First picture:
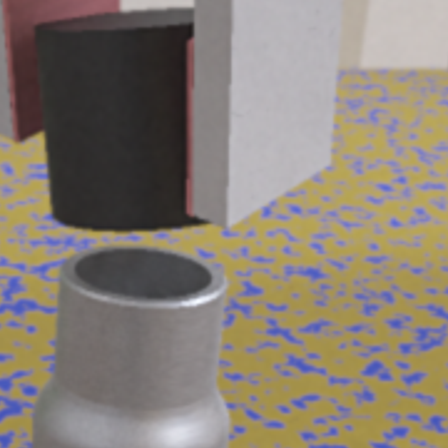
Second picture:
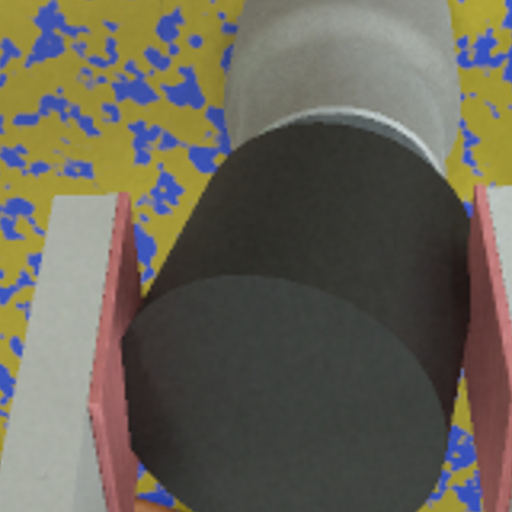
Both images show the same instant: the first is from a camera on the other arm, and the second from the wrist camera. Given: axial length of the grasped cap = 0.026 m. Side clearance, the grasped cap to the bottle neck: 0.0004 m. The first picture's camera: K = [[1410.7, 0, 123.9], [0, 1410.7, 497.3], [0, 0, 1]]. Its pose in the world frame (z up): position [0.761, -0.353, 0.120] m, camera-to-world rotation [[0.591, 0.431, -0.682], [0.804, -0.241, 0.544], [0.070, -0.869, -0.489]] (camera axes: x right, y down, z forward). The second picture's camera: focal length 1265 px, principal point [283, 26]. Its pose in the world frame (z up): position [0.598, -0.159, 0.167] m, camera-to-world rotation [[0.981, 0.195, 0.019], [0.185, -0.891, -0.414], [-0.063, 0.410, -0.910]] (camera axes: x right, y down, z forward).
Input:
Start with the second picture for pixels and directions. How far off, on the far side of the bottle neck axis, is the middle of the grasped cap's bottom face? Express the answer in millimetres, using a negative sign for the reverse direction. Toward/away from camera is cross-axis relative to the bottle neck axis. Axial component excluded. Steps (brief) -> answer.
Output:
The second picture: leading end at [335, 246], bottle neck at [337, 207]
The first picture: leading end at [154, 208], bottle neck at [143, 272]
Let g be the gap along the axis, d the offset away from the second picture's camera, and s the offset to the right in the second picture
s ≈ 0.0 mm
In the second picture it looks 3.9 mm out along the axis: 0.54 g + 0.84 d = 3.9
In the first picture it looks 9.0 mm out along the axis: 0.94 g - 0.26 d - 0.23 s = 9.0
Solving: g = 9.2 mm, d = -1.3 mm
Final answer: -1.3

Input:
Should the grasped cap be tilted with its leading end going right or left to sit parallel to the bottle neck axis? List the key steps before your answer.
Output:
Leading end at [335, 246]
20 mm back along its center line: [289, 374]
If it were straight, that would be at [329, 375]
The difference has a component of 40.0 px left
At about 11.36 px/mm, that's 40.0 / 11.36 = 3.5 mm
Its tail end leans asin(3.5 / 20) = 10° that way, so its leading end points right
Final answer: left
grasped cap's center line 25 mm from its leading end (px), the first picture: [142, 23]
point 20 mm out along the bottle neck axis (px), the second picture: [331, 321]
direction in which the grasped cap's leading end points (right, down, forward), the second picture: [0.24, -0.41, 0.88]
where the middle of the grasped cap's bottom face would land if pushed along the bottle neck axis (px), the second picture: [337, 198]
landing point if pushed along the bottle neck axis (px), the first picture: [149, 270]

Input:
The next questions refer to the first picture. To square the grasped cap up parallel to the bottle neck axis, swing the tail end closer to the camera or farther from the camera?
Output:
closer

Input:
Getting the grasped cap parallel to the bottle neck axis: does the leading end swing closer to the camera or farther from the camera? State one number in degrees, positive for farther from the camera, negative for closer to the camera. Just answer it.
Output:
+6
